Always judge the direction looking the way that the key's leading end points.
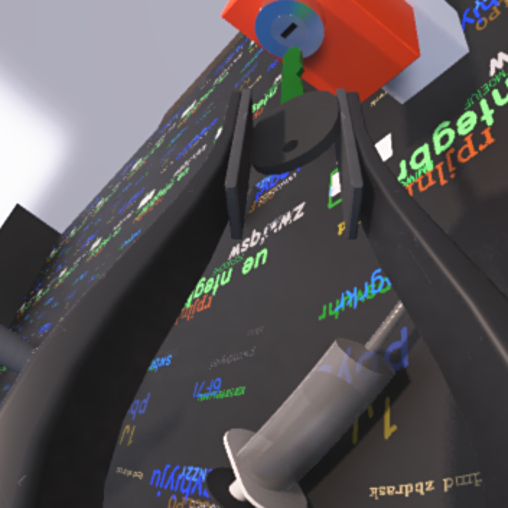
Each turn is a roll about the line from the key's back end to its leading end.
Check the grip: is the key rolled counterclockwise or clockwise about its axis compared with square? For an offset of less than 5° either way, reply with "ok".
Counterclockwise
